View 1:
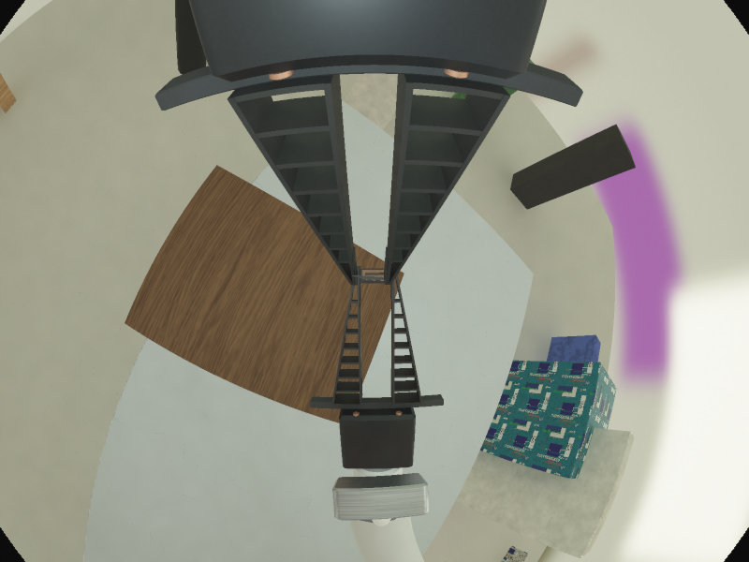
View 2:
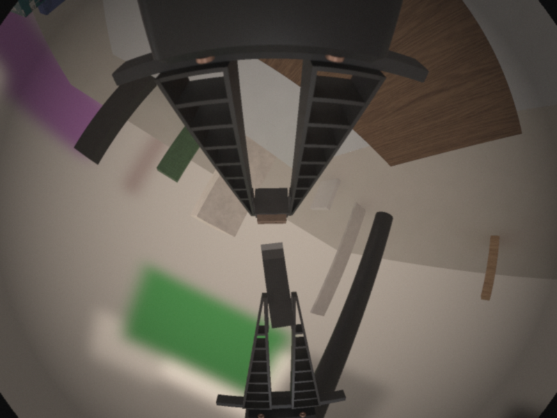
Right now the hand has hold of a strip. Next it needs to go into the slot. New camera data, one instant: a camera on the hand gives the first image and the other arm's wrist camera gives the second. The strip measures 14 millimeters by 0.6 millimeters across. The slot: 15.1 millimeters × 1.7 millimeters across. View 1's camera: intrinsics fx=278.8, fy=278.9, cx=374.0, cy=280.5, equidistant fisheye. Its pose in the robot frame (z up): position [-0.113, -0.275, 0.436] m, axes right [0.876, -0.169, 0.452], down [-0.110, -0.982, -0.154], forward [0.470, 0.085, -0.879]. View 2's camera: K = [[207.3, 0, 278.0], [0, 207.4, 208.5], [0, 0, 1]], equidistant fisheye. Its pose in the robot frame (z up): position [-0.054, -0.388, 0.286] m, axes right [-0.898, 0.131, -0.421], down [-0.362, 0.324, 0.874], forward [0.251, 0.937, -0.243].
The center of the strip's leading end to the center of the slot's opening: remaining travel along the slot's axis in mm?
15.1 mm

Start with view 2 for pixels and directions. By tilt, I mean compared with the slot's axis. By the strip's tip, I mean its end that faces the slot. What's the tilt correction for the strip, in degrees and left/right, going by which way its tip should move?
6° right

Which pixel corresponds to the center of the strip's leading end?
(271, 243)

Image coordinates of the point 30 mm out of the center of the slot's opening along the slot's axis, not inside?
(272, 267)

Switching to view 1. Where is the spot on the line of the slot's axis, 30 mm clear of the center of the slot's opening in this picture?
(376, 268)

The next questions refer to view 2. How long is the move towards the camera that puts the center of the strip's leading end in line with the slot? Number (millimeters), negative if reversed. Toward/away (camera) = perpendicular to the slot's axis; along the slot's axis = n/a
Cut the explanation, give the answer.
-5.7

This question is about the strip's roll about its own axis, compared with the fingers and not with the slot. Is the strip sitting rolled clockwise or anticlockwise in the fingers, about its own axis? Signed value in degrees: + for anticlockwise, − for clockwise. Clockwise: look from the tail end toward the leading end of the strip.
-4

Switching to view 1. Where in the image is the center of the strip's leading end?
(377, 280)

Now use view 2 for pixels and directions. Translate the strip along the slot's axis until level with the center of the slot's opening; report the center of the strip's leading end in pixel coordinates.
(271, 220)

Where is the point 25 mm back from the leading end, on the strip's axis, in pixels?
(276, 282)

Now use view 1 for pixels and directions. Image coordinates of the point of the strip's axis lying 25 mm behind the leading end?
(373, 278)

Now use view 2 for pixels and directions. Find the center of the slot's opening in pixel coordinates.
(271, 222)

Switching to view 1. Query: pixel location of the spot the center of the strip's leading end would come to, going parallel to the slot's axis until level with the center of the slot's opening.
(376, 281)

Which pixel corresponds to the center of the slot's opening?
(375, 274)

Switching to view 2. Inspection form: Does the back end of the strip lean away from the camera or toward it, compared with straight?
The back end leans 3° toward the camera.

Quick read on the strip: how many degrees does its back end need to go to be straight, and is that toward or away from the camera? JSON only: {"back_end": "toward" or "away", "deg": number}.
{"back_end": "away", "deg": 3}

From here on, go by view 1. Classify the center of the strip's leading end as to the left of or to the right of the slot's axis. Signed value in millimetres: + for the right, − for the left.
0.6
